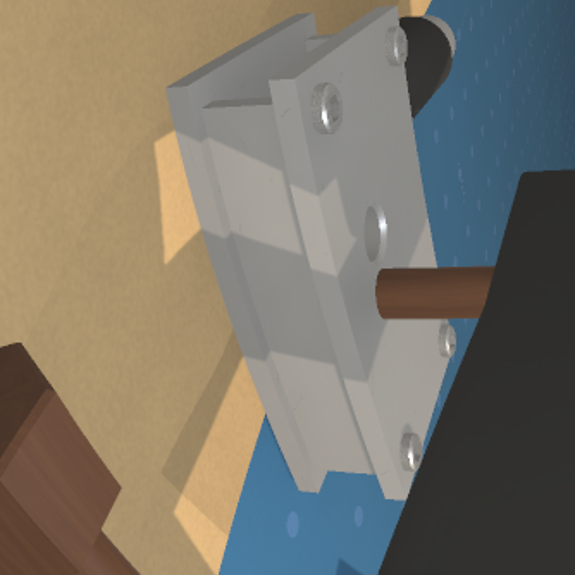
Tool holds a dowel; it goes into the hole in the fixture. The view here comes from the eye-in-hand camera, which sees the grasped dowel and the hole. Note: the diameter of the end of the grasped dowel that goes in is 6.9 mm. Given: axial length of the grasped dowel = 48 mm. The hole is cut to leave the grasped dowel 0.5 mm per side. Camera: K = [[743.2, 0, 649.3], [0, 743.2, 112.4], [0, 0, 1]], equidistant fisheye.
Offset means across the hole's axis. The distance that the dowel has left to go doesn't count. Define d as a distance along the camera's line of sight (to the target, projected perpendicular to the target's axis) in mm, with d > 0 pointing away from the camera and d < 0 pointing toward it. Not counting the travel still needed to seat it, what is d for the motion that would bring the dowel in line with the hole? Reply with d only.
5
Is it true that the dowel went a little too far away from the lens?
No
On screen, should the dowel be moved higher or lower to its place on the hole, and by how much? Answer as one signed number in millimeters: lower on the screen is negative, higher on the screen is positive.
+8 mm
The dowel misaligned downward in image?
Yes
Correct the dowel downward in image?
No
